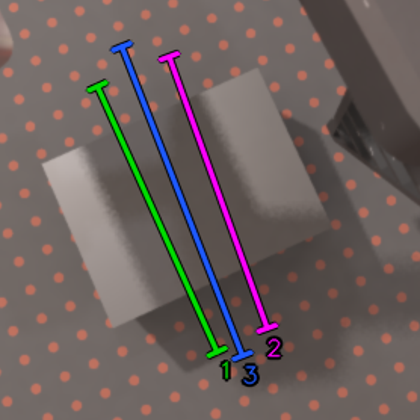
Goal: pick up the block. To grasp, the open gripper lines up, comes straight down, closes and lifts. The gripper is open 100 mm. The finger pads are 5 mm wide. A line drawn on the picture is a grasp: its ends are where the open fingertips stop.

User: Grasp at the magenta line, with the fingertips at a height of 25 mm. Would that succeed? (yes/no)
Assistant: yes
